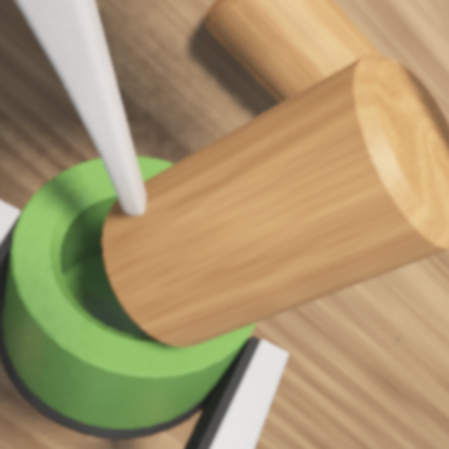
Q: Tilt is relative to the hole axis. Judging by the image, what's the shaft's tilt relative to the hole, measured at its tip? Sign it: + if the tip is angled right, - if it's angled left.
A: -30°
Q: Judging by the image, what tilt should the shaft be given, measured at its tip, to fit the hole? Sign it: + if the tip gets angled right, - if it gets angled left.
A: 30°
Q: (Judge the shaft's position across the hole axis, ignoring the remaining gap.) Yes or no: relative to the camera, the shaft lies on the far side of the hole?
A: No
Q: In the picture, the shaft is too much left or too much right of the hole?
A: Too much right
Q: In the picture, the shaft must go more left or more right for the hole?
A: More left
